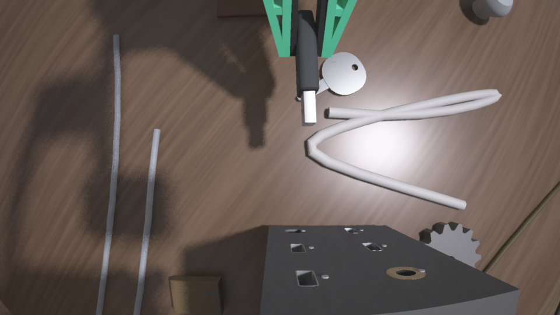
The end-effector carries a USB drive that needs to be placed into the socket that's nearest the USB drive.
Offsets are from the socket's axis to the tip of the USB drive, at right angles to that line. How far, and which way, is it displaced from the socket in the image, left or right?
3 mm right
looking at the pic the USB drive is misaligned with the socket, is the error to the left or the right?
to the right
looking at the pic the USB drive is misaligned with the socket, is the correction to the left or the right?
to the left
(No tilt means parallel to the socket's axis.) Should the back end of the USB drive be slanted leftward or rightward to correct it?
It should be slanted rightward.
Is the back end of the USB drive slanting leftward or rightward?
It slants leftward.
